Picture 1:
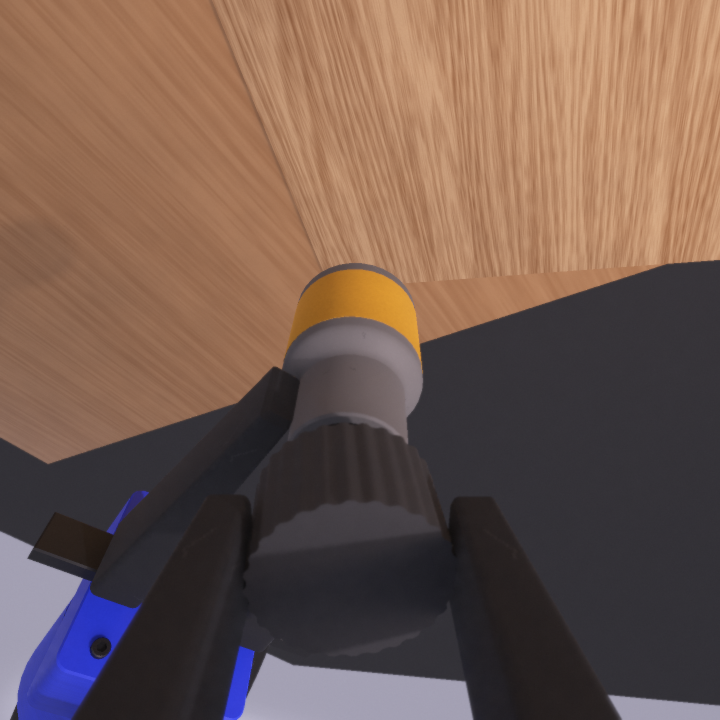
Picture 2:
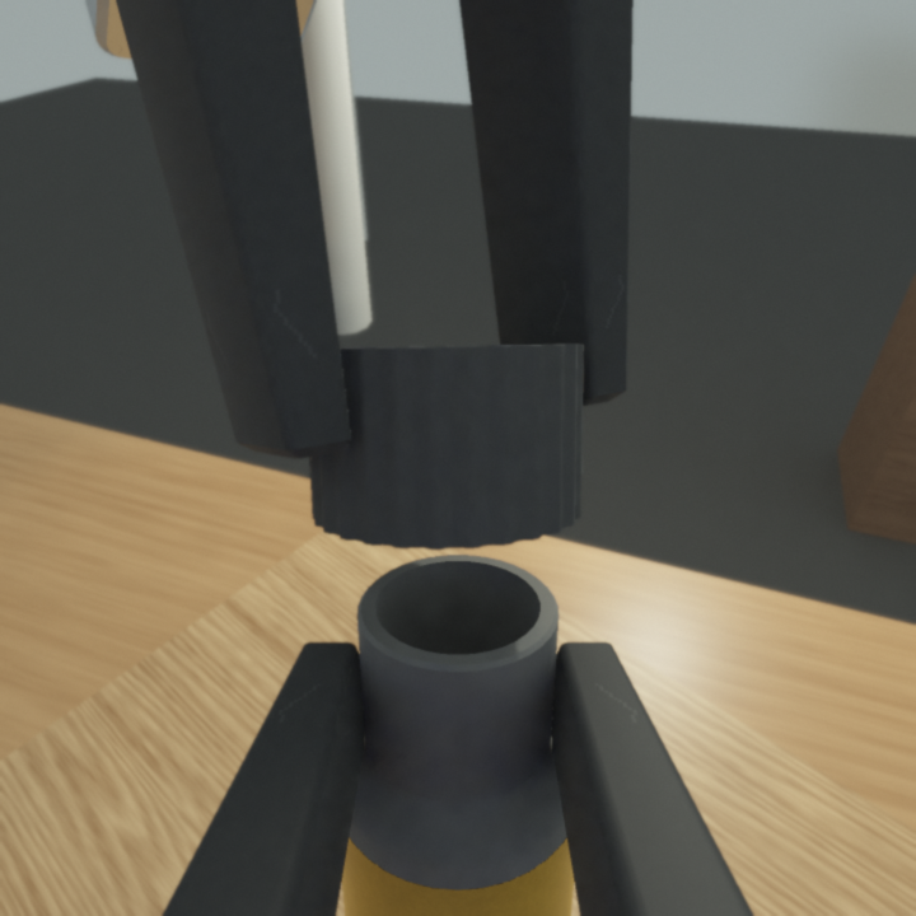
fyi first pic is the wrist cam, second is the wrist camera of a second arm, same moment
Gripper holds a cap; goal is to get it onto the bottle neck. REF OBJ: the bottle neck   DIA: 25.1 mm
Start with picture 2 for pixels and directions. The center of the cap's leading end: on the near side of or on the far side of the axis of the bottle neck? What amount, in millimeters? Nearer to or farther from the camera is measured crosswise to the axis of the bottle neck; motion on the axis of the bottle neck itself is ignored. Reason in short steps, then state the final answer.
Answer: Picture 2: leading end at (447, 509), bottle neck at (458, 602)
Picture 1: leading end at (345, 497), bottle neck at (347, 460)
Let g be the gap along the axis, d the offset away from picture 2's camera, and s the offset to the right in picture 2
s ≈ -1.3 mm
In picture 2 it looks 11.1 mm out along the axis: 0.83 g + 0.55 d = 11.1
In picture 1 it looks 6.6 mm out along the axis: 0.73 g - 0.59 d + 0.36 s = 6.6
Solving: g = 11.7 mm, d = 2.5 mm
Answer: far side, 2.5 mm
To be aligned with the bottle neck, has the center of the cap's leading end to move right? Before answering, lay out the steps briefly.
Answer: Leading end at (447, 509), bottle neck at (458, 602)
Gap along the axis ≈ 11.7 mm
Pushed straight on, it lands at (447, 592)
Its miss has a component of 10.2 px left
Scale that way ≈ 7.89 px/mm
Offset = 10.2 / 7.89 = 1.3 mm
Answer: yes
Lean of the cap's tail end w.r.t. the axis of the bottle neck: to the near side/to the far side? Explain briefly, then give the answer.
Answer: If it were straight, the cap would be seen about 64° from end-on
It's seen about 76° from end-on
Its tail end leans 76 - 64 = 12° to the far side, so its leading end points to the near side
Answer: far side
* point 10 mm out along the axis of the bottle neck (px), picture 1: (344, 499)
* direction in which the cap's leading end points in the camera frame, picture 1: [-0.08, -0.43, 0.90]
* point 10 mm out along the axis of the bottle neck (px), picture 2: (458, 531)
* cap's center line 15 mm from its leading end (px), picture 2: (444, 386)
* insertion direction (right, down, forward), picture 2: [0.00, 0.93, 0.36]
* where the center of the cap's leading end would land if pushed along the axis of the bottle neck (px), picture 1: (348, 450)
